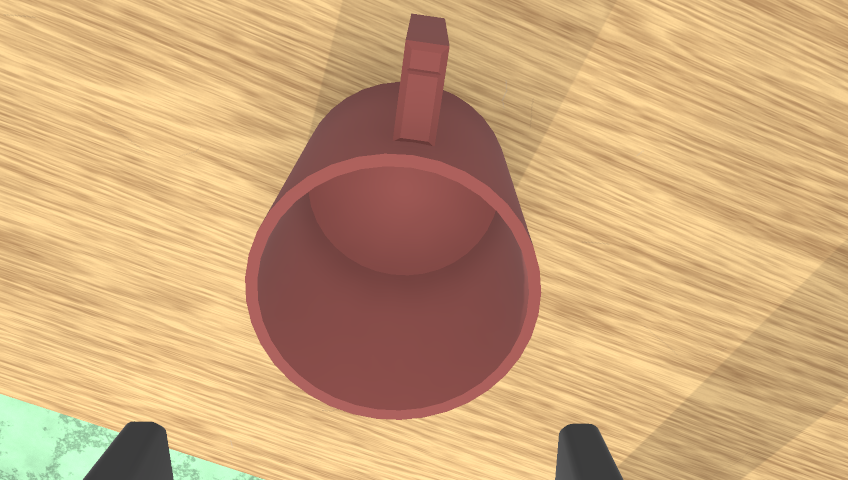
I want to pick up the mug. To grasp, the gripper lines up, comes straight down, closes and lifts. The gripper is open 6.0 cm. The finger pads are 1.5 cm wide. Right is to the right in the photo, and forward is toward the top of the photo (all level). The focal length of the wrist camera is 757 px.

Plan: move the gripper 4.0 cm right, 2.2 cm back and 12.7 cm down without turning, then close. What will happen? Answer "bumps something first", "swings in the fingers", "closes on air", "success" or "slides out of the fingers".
success

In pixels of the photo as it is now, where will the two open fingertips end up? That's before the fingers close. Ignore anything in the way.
(429, 257) and (617, 258)

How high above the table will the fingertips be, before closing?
7.4 cm
